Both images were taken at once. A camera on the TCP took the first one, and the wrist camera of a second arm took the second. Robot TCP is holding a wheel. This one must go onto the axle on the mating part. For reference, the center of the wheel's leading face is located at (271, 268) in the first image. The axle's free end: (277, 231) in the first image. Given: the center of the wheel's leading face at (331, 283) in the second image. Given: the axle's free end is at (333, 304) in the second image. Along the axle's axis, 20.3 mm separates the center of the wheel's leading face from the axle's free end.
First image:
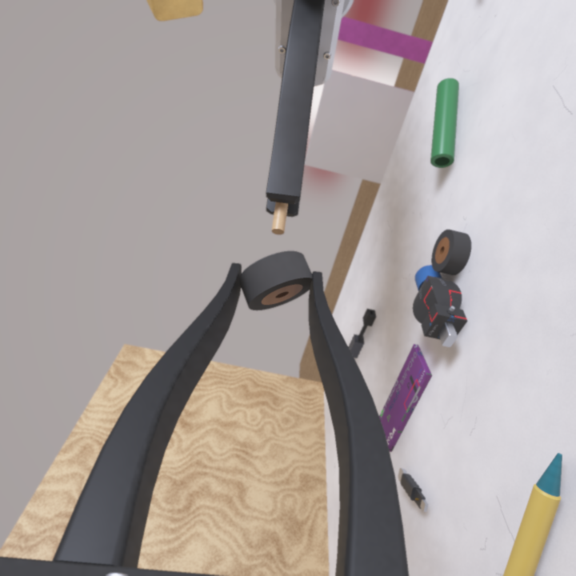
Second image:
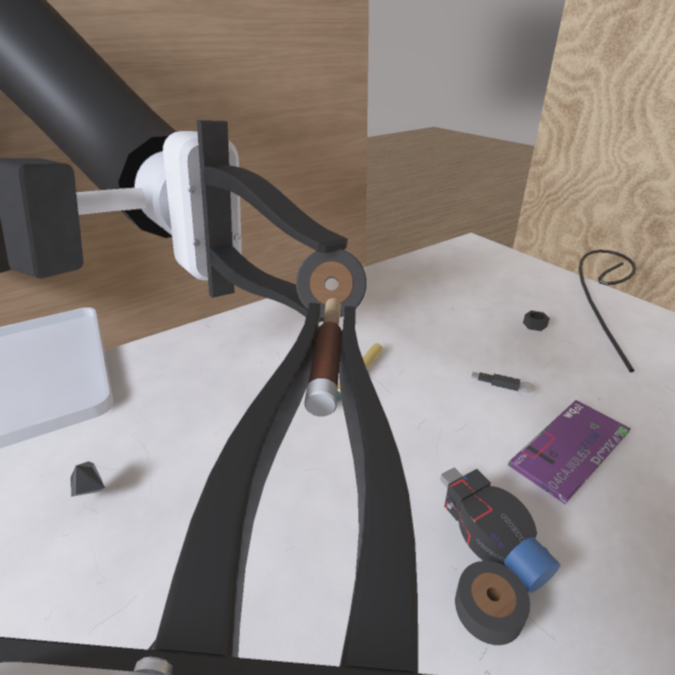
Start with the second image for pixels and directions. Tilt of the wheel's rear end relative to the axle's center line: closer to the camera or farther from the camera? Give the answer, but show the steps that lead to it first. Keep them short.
Leading end at (331, 283)
10 mm back along its center line: (331, 284)
If it were straight, that would be at (332, 274)
The difference has a component of 9.1 px farther from the camera
At about 1.93 px/mm, that's 9.1 / 1.93 = 4.7 mm
Its rear end leans asin(4.7 / 10) = 28° that way, so its leading end points closer to the camera
Final answer: farther

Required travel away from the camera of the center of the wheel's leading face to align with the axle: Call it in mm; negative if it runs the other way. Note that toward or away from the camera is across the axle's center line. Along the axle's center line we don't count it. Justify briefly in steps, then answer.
The second image: leading end at (331, 283), axle at (333, 304)
The first image: leading end at (271, 268), axle at (277, 231)
Let g be the gap along the axis, d the offset away from the second image's camera, and s the offset to the right in the second image
s ≈ -2.1 mm
In the second image it looks 9.7 mm out along the axis: 0.45 g - 0.89 d - 0.01 s = 9.7
In the first image it looks 17.0 mm out along the axis: 0.89 g - 0.05 d + 0.46 s = 17.0
Solving: g = 20.1 mm, d = -0.7 mm
Final answer: 0.7

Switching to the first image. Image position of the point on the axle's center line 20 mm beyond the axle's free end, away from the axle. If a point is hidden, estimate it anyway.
(272, 269)

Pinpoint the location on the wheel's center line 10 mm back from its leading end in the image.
(279, 287)

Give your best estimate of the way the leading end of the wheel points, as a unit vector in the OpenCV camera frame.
[-0.37, -0.88, 0.29]

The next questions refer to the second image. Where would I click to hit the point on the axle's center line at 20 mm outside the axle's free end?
(335, 285)

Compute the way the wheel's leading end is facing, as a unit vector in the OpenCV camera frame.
[0.01, 0.06, -1.00]

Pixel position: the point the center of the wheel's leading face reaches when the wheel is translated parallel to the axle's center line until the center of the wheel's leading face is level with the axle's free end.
(328, 303)

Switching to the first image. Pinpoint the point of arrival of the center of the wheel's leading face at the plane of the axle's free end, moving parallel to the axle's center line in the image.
(276, 229)

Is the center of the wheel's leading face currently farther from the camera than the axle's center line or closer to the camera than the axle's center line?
closer

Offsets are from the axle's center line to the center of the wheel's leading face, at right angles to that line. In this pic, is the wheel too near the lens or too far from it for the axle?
Too near
